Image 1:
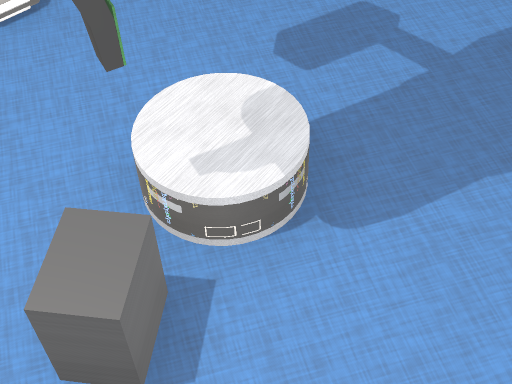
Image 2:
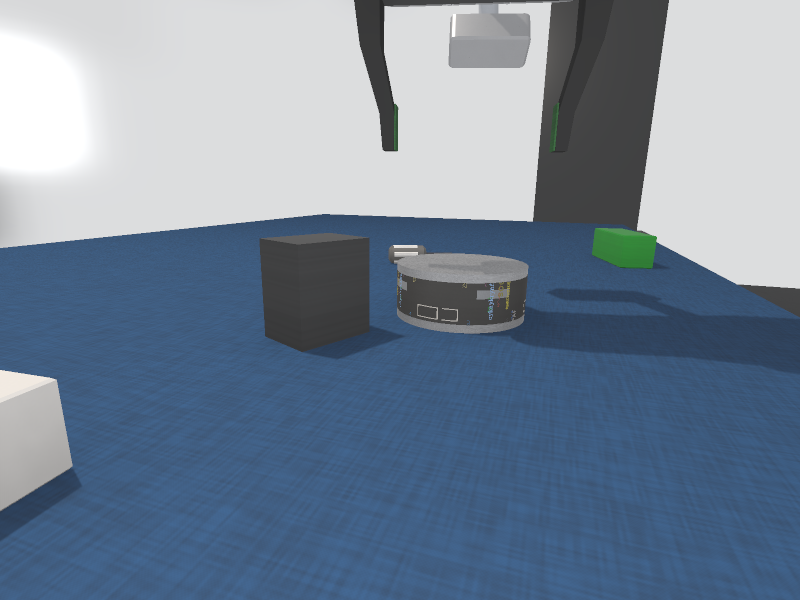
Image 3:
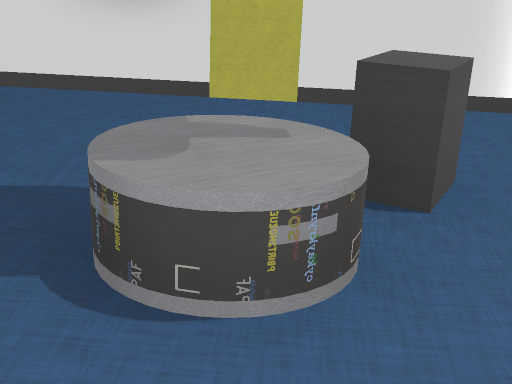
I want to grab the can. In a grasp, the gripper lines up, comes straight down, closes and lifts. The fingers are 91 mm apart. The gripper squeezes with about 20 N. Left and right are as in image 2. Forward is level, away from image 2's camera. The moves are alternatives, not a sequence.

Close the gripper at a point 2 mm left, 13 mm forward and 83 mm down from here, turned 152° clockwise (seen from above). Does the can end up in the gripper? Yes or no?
Yes

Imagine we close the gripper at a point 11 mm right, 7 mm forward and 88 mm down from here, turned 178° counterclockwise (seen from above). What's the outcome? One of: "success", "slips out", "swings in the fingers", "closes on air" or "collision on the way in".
collision on the way in

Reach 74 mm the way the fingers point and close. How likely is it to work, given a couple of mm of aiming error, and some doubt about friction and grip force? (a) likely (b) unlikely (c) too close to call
c

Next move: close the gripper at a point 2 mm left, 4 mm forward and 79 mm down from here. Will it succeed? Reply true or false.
true

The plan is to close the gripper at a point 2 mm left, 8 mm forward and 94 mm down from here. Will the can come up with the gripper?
Yes

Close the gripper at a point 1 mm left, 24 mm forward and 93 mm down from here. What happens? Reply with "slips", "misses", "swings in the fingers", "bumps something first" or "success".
success

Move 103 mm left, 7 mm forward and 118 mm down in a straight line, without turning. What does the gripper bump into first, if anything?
The can

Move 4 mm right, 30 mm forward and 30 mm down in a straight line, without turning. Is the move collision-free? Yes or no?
Yes
